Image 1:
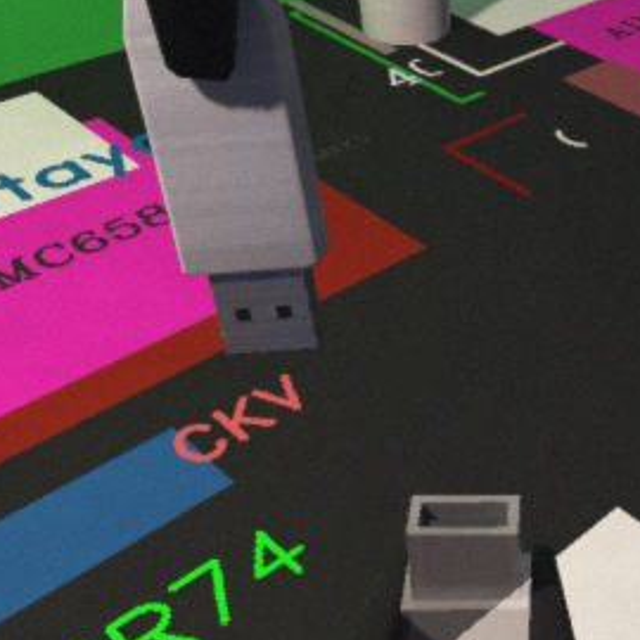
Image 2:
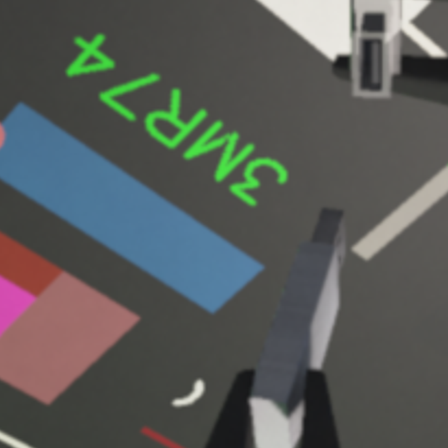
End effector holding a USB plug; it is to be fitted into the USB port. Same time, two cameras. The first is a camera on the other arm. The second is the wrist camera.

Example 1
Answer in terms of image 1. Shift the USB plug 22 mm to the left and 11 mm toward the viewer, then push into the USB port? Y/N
No. That move goes the wrong way. Swing the USB plug's rear end 4 deg to the right and 8 deg toward the viewer, pivoting on its leading end. Move the USB plug 22 mm to the right and 11 mm toward the viewer. Then push it straight in.
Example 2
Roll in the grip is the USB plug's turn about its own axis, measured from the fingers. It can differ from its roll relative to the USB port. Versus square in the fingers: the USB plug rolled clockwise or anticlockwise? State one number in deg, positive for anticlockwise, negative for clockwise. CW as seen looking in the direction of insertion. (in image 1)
1
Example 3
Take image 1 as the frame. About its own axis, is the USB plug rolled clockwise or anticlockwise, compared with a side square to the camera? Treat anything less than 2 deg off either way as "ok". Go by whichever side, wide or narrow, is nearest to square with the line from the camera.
clockwise
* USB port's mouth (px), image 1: (464, 514)
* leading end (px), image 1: (277, 344)
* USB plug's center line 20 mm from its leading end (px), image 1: (245, 202)
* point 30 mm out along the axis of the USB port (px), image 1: (454, 338)
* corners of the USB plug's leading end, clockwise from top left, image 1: (236, 340), (326, 333), (318, 349), (226, 356)
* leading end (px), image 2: (334, 229)
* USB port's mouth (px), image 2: (370, 65)
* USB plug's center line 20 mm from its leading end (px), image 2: (310, 303)
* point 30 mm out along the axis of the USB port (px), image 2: (360, 145)
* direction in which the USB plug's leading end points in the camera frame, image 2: [0.17, -0.64, 0.75]
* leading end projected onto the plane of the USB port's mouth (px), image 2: (344, 159)
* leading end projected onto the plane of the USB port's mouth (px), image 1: (299, 486)
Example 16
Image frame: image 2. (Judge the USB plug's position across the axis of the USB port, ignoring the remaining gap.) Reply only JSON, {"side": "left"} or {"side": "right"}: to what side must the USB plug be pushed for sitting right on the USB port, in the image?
{"side": "right"}
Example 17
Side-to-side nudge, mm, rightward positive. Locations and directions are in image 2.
3 mm
